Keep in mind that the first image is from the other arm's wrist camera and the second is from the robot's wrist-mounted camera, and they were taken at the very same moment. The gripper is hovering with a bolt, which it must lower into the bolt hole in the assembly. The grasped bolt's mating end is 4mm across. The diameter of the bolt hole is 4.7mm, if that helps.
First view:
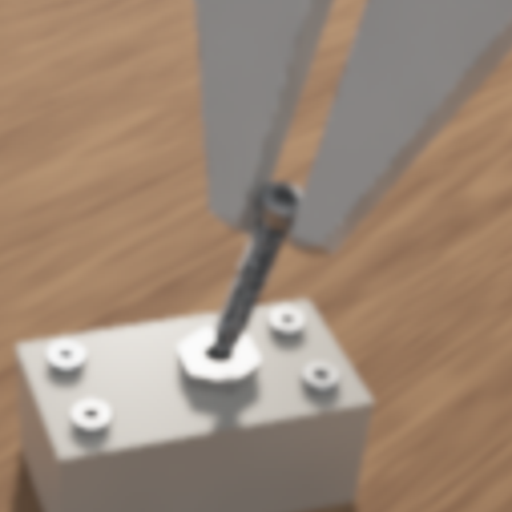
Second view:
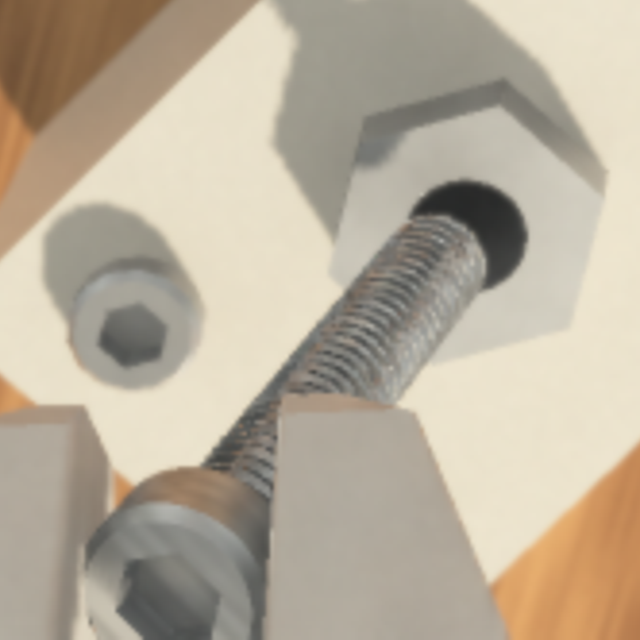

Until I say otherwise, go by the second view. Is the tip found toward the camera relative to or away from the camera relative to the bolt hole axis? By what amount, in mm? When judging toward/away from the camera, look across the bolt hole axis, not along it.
0 mm

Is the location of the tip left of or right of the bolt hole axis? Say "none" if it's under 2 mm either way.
none

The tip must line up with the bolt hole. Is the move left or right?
right
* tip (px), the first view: (225, 340)
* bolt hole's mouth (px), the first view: (219, 353)
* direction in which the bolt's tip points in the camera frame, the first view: [-0.29, 0.63, 0.72]
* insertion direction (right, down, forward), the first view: [-0.07, 0.73, 0.67]
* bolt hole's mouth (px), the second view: (465, 237)
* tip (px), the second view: (437, 261)
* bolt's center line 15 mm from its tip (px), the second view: (289, 449)
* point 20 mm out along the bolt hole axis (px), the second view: (419, 496)
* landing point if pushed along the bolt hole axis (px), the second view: (443, 231)
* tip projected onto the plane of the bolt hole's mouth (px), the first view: (224, 356)

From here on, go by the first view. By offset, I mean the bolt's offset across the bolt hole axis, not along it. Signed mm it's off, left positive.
-1 mm

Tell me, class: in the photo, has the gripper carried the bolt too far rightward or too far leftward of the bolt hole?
It has carried it too far rightward.
